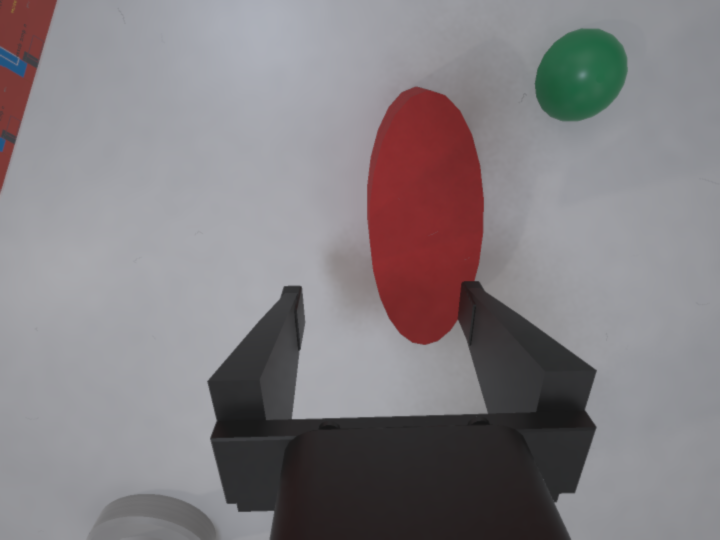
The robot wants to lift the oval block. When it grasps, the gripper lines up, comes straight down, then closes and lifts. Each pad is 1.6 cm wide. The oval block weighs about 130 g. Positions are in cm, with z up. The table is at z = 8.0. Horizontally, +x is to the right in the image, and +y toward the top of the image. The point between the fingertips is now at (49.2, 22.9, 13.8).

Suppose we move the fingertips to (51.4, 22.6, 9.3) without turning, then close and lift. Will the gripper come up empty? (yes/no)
no
